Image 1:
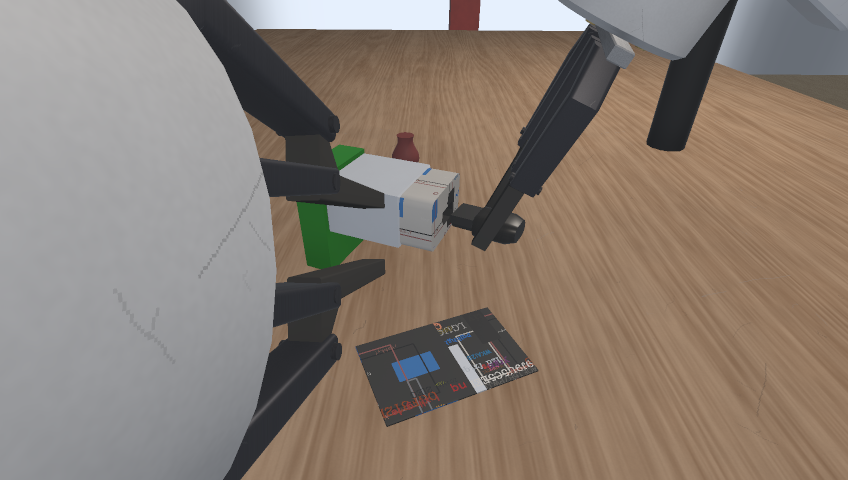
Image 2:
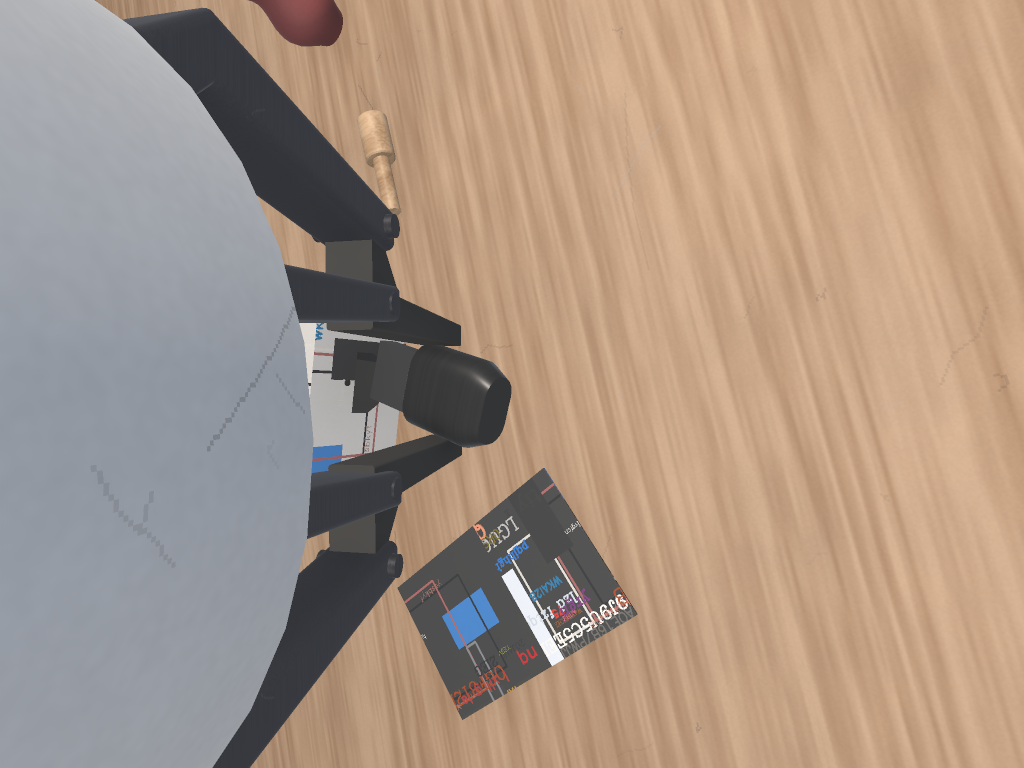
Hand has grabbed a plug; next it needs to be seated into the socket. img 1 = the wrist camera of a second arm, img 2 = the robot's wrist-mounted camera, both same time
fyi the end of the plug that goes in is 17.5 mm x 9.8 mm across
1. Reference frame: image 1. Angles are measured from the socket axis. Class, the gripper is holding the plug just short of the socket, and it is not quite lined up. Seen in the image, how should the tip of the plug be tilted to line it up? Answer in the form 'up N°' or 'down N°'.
down 2°
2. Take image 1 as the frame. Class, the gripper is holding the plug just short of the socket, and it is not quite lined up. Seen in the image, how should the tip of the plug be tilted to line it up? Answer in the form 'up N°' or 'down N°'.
down 2°
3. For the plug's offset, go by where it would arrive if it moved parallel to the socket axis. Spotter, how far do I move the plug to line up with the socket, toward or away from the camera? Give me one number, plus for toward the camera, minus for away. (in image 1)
+5.4 mm
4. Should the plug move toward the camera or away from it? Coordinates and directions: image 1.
toward
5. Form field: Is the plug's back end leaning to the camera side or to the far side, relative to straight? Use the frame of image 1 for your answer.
The back end leans 8° to the camera side.
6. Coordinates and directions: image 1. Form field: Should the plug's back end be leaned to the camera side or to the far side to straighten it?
The back end should be leaned 8° to the far side.
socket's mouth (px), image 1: x=447, y=213
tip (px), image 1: x=456, y=215
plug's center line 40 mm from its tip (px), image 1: x=515, y=230
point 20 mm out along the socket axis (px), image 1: x=477, y=220
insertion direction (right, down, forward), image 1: [-0.92, -0.21, 0.33]
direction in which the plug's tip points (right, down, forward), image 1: [-0.85, -0.25, 0.46]
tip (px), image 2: x=387, y=369
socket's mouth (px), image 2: x=368, y=383
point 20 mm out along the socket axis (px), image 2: x=416, y=391
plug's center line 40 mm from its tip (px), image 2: x=487, y=408
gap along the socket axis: 5.0 mm
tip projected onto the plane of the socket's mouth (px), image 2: x=375, y=367
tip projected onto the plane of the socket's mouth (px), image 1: x=449, y=213
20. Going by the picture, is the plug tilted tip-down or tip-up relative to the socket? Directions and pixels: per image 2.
tip-up
